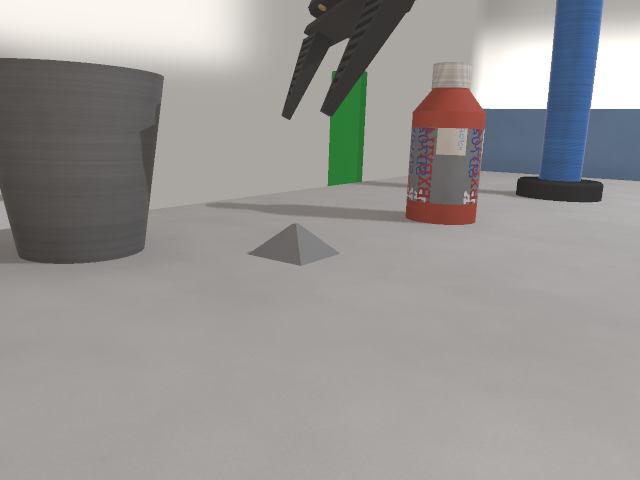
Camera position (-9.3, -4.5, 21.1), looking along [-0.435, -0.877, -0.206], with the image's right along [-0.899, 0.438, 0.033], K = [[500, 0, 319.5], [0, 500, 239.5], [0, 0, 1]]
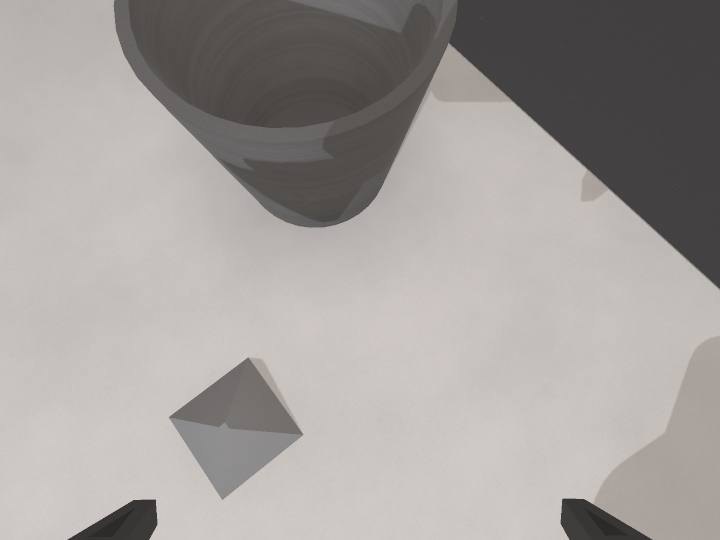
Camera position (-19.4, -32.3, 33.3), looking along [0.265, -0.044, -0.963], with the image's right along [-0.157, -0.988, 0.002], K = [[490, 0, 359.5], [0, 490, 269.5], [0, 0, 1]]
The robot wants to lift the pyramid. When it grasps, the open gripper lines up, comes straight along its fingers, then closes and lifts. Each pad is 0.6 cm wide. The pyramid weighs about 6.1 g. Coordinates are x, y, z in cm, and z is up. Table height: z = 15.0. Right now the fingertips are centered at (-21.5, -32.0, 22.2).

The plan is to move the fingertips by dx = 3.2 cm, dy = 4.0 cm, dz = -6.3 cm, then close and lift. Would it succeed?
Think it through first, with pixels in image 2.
Open fingertips: (109, 392) and (352, 392)
Their height above the table: 0.9 cm
Way in: clear.
The fingers overlap it by 0.6 cm from their tips.
They meet a corner or a slope.
That's too steep for friction to hold.
Answer: No
